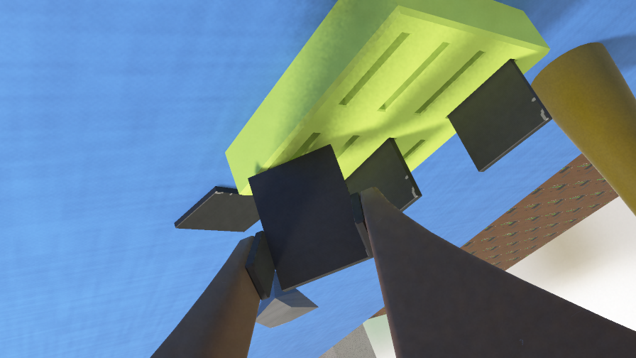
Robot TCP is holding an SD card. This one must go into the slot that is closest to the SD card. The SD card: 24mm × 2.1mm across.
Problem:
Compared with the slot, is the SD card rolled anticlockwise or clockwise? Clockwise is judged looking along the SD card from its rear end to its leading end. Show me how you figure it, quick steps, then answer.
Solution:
Across its leading end, its midline runs from [248, 179] to [331, 144]
Matched to the slot, that would run from [267, 183] to [314, 137]
So it's rolled about 40° clockwise
Answer: clockwise
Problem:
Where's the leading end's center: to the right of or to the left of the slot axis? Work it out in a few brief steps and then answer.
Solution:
Leading end at [289, 162], slot at [293, 161]
Gap along the axis ≈ 0.8 mm
Pushed straight in, it lands at [288, 159]
Its miss has a component of 4.0 px to the left
Scale that way ≈ 3.72 px/mm
Offset = 4.0 / 3.72 = 1.1 mm
Answer: left
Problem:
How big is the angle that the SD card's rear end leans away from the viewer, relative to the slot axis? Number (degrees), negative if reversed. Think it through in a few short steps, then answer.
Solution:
If it were straight, the SD card would be seen about 63° from end-on
It's seen about 65° from end-on
Its rear end leans 65 - 63 = 2° away from the viewer, so its leading end points toward the viewer
Answer: 2
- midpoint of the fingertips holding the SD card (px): [313, 227]
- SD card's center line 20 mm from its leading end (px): [312, 230]
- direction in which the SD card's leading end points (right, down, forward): [-0.31, -0.87, 0.38]
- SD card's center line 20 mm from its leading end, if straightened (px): [315, 227]
